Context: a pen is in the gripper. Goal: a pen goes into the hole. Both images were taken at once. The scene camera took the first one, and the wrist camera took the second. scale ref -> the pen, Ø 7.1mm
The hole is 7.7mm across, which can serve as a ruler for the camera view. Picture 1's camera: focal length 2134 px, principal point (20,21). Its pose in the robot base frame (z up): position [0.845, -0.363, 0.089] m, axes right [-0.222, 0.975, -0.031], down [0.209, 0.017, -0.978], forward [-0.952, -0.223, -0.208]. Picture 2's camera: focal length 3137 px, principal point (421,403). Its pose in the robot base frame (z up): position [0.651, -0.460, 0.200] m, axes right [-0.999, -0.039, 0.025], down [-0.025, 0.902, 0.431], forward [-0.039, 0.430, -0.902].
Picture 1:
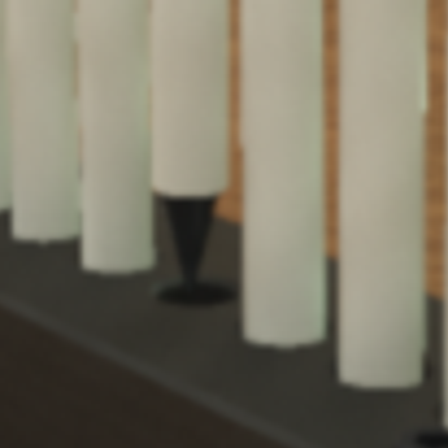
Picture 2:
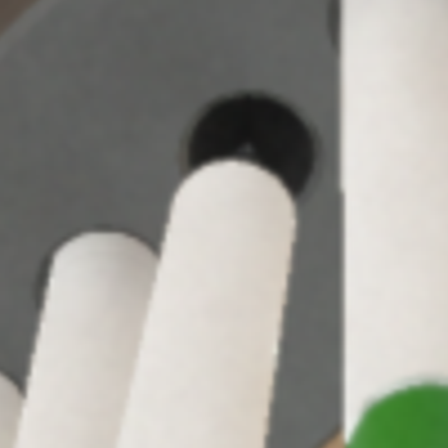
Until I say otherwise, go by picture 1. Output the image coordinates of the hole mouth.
(196,290)
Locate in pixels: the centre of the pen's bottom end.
(190,289)
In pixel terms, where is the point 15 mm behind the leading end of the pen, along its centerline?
(189,138)
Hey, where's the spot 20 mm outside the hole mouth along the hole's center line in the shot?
(193,85)
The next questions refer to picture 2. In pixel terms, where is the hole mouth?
(251,158)
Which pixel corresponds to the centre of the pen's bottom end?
(246,150)
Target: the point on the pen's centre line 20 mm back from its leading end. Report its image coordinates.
(220,286)
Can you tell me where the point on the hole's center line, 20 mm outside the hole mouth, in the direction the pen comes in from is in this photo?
(242,290)
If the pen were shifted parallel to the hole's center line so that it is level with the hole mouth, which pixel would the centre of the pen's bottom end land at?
(246,149)
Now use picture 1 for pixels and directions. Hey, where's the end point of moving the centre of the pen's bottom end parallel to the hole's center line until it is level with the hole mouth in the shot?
(190,291)
